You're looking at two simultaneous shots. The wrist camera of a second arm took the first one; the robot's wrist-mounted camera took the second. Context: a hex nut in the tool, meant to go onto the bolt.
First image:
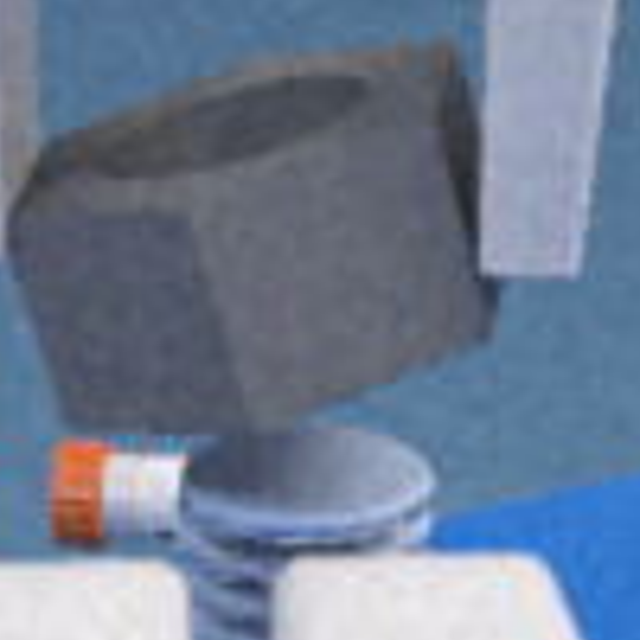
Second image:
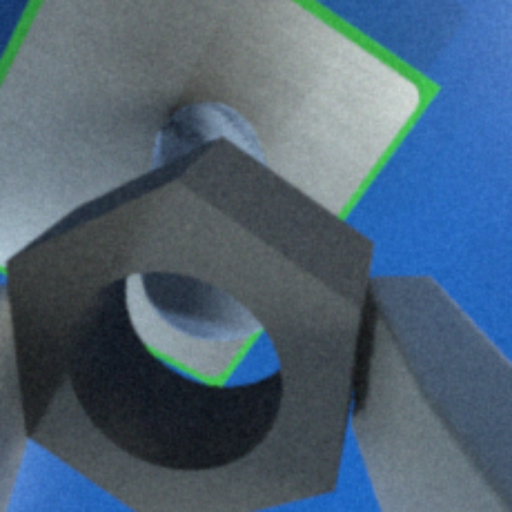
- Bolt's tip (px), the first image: (304, 468)
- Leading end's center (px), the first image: (293, 342)
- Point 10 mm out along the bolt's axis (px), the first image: (305, 365)
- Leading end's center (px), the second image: (215, 303)
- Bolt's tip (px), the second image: (219, 272)
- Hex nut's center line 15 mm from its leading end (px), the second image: (184, 354)
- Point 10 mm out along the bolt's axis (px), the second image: (223, 300)
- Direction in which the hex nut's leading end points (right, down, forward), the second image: [0.28, -0.43, 0.86]
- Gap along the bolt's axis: 12 mm
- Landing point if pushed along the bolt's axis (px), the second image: (211, 269)
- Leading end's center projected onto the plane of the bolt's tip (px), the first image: (292, 466)
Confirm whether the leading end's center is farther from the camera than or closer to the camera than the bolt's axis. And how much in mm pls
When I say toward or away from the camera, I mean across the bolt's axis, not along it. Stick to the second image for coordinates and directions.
1 mm closer
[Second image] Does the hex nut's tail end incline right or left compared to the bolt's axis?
Left
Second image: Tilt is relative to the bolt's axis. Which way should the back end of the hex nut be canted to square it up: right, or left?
It should be canted right.
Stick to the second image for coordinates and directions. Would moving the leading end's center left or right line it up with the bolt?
Right
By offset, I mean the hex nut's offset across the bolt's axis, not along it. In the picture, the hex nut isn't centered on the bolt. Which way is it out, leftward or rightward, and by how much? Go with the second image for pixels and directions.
Leftward, 1 mm
